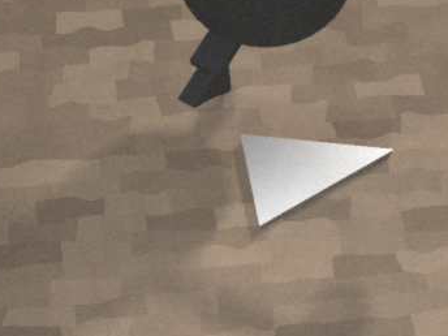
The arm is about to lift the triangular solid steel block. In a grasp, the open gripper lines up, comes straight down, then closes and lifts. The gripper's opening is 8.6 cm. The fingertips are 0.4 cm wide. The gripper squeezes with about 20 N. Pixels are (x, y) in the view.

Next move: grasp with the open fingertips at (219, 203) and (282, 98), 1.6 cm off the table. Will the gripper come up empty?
Yes
